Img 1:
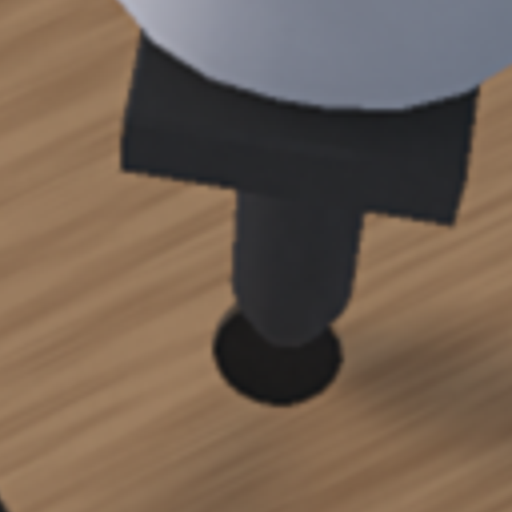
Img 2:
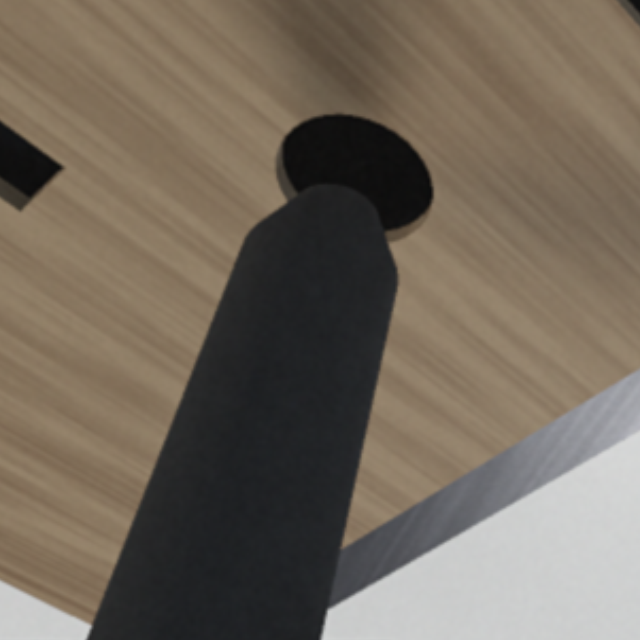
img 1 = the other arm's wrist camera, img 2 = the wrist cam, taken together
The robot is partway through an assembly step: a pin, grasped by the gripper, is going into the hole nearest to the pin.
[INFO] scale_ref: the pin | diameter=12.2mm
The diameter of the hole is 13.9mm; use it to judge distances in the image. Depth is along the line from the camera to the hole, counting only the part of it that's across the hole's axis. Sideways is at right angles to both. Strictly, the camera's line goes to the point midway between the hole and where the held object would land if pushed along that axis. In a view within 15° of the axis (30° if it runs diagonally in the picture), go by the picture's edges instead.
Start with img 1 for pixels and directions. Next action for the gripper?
Tilt the pin's back end 4° further from the camera, pivoting on its tip. Move the pin 0.0006 m to the left. Then guide it straight in.
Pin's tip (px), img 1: [288, 314]
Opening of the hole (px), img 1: [278, 347]
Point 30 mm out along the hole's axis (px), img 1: [298, 184]
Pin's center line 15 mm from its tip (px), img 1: [296, 242]
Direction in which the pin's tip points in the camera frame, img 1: [0.01, 0.31, 0.95]
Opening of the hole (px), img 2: [355, 182]
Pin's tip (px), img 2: [336, 219]
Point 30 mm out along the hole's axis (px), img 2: [259, 411]
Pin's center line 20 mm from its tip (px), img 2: [288, 376]
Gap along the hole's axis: 0.0068 m
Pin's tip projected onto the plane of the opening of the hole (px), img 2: [354, 176]
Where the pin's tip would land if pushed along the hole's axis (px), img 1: [284, 348]
